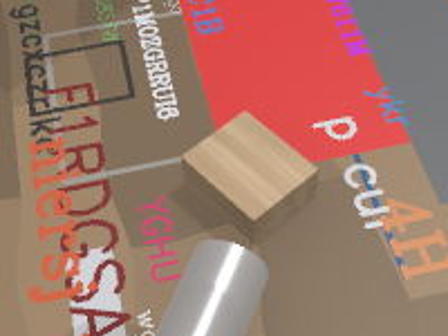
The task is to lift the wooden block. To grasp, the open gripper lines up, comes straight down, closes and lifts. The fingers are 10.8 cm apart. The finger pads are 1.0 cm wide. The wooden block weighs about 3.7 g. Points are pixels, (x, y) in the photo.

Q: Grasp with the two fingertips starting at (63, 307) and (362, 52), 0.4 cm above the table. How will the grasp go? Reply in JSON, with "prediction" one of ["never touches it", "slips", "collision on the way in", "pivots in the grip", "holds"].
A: {"prediction": "holds"}
